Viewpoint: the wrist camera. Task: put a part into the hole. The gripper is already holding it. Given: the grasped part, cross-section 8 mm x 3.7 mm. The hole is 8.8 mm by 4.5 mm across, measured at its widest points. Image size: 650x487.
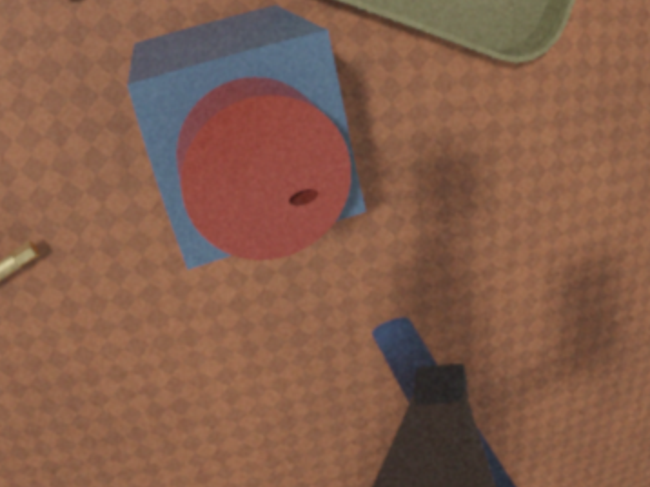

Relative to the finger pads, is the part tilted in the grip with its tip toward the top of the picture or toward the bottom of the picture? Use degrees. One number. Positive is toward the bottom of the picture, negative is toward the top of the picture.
-7

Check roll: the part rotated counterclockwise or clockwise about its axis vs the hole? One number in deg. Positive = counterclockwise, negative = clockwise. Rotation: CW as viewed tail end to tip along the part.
0

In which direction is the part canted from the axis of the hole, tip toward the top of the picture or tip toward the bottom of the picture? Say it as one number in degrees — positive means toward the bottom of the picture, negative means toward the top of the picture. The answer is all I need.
-7
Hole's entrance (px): x=303, y=197
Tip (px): x=390, y=326
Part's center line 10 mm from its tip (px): x=410, y=360
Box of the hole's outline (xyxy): [288, 188, 318, 205]
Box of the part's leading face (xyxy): [371, 316, 410, 336]
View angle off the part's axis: 45 degrees
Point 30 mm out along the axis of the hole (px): x=333, y=242
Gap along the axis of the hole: 68 mm
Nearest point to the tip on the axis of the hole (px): x=390, y=326
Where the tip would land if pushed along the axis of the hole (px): x=303, y=197
